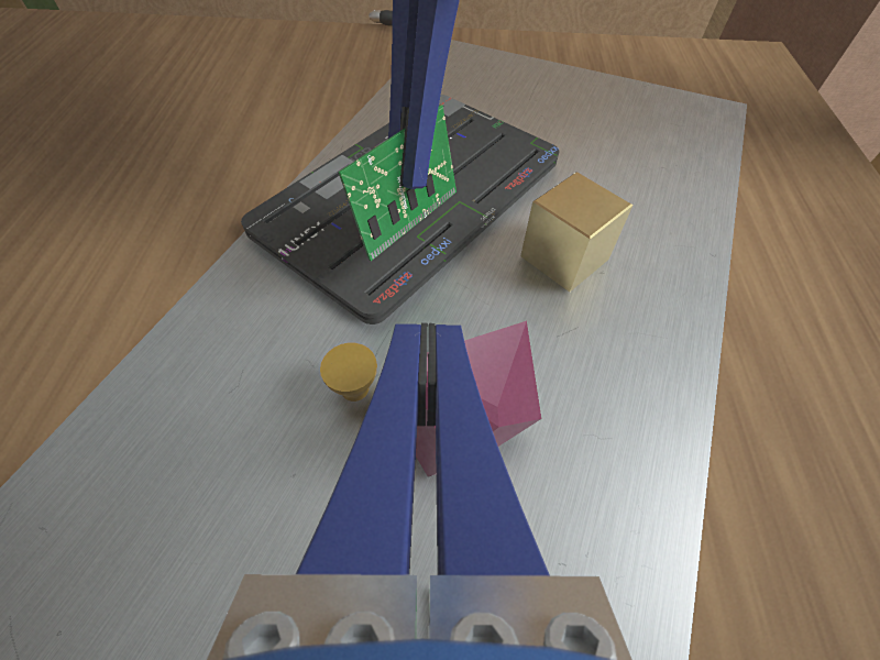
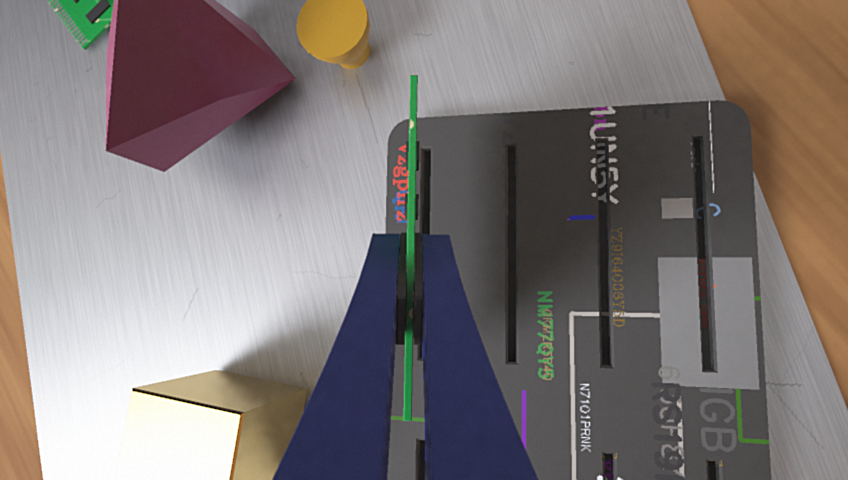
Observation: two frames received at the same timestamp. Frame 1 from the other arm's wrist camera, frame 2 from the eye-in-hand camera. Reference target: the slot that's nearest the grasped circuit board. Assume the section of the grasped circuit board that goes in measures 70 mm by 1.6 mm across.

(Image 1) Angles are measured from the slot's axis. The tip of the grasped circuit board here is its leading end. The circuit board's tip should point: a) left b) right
a
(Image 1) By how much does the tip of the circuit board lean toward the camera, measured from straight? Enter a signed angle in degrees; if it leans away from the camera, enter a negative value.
9°
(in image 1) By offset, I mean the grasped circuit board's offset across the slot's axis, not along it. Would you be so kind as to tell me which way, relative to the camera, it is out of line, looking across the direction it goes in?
Away from the camera
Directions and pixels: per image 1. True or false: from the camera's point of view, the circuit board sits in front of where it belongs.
False
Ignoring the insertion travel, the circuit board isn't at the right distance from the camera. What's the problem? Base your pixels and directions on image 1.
It's too far from the camera.
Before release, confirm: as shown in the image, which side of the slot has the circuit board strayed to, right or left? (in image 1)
Right
